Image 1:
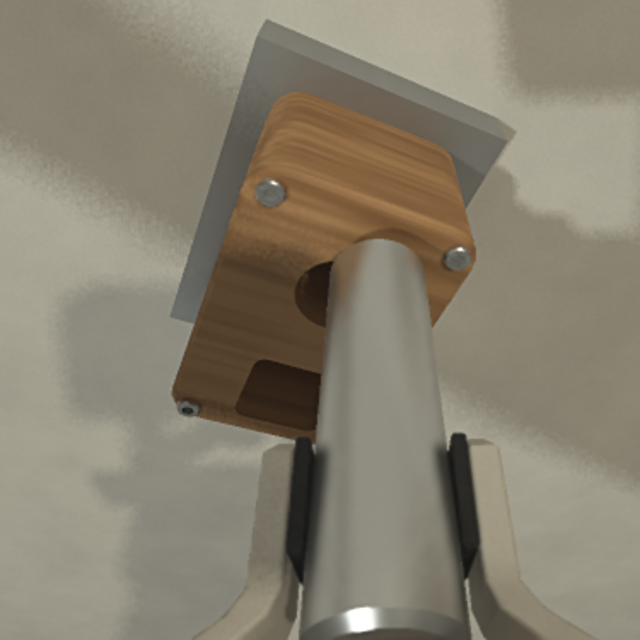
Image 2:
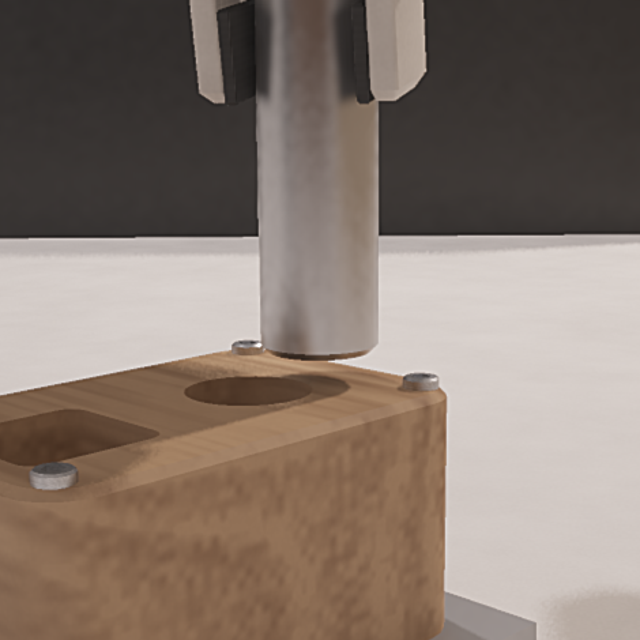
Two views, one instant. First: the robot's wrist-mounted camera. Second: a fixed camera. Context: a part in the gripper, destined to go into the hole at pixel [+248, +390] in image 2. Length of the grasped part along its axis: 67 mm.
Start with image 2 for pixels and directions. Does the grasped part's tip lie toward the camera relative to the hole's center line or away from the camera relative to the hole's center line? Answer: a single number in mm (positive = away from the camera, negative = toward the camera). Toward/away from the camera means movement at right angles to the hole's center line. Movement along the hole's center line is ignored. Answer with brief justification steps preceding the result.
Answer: Image 2: tip at [319, 350], hole at [248, 390]
Image 1: tip at [377, 273], hole at [340, 296]
Let g be the gap along the axis, d the offset away from image 2's camera, and s the offset to the right in image 2
s ≈ 11.7 mm
In image 2 it looks 6.3 mm out along the axis: 0.97 g + 0.23 d - 0.01 s = 6.3
In image 1 it looks -5.2 mm out along the axis: 0.66 g - 0.66 d - 0.34 s = -5.2
Solving: g = 5.0 mm, d = 6.8 mm
Answer: 6.8
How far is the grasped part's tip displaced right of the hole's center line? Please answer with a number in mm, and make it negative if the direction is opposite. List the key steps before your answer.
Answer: Tip at [319, 350], hole at [248, 390]
Gap along the axis ≈ 5.0 mm
Pushed straight in, it lands at [319, 380]
Its miss has a component of 71.6 px right
Scale that way ≈ 6.13 px/mm
Offset = 71.6 / 6.13 = 11.7 mm
Answer: 11.7
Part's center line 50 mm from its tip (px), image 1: [382, 509]
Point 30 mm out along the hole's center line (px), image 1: [334, 407]
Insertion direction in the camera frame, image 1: [-0.03, -0.57, 0.82]
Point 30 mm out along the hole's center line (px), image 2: [244, 202]
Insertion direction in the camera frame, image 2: [0.01, 0.98, 0.20]
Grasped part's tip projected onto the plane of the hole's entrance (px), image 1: [377, 258]
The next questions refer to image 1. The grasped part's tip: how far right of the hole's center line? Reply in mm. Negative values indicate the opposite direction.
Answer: 7.8
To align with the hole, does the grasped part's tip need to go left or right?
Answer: Left
